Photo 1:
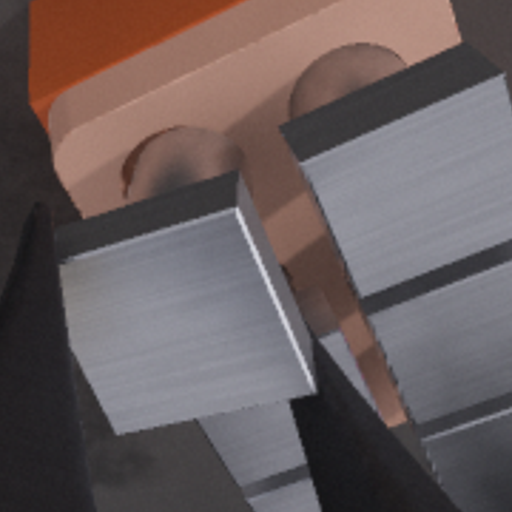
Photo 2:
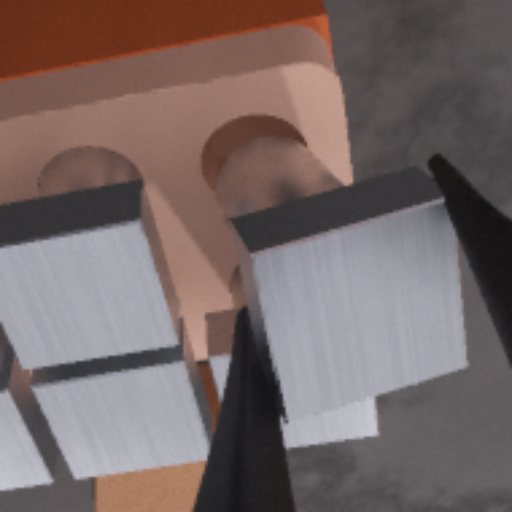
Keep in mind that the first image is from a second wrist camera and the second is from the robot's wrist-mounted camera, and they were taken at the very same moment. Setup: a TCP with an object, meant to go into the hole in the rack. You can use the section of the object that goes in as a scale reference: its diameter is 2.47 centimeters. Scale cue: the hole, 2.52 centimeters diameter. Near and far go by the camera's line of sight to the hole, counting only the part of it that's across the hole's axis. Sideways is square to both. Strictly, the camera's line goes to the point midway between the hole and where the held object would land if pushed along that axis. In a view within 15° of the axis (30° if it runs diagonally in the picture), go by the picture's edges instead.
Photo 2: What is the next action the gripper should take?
Tilt the object's back end 13 degrees left and 11 degrees farther from the camera, pivoting on its tip. Move the object 2 mm left and 3 mm closer to the camera. Then slide it straight in.
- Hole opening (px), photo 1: (177, 176)
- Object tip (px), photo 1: (192, 181)
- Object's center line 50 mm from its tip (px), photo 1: (173, 313)
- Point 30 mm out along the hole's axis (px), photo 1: (207, 260)
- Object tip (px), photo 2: (268, 187)
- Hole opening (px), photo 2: (254, 161)
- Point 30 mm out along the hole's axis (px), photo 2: (268, 244)
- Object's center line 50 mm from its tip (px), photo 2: (354, 298)
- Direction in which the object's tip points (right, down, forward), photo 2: [-0.20, -0.35, 0.92]
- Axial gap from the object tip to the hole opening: 7 mm
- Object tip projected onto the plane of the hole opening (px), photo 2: (265, 169)
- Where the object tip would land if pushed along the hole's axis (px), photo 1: (186, 164)
